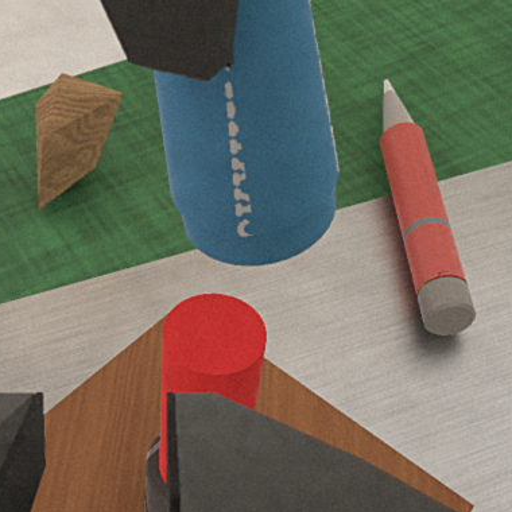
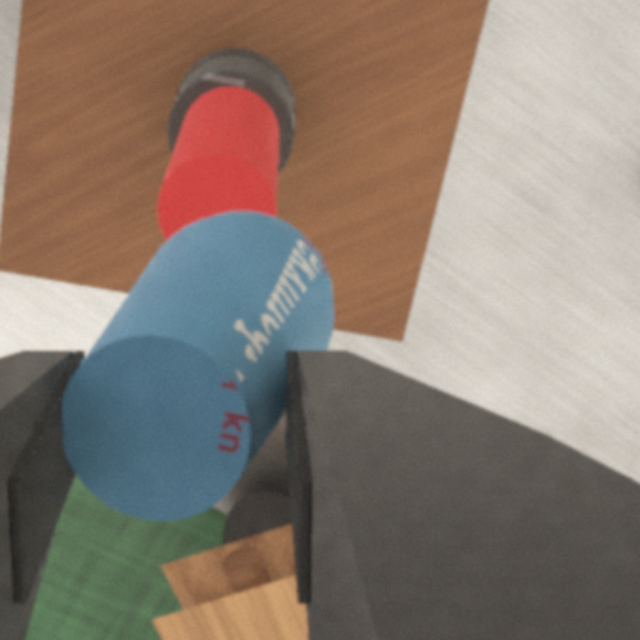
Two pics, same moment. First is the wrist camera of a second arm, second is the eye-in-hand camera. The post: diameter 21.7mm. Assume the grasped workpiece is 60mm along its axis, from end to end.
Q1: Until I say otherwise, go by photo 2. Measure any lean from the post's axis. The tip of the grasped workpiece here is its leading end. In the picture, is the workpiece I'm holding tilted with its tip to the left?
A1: No
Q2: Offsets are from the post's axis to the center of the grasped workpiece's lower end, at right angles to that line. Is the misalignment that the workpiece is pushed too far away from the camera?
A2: Yes
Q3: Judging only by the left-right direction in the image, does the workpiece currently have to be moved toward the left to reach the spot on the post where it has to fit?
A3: Yes
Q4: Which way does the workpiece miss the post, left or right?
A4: right
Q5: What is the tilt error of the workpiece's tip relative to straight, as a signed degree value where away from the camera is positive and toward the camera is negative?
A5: +9°
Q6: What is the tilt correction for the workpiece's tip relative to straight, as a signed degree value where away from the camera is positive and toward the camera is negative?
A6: -9°
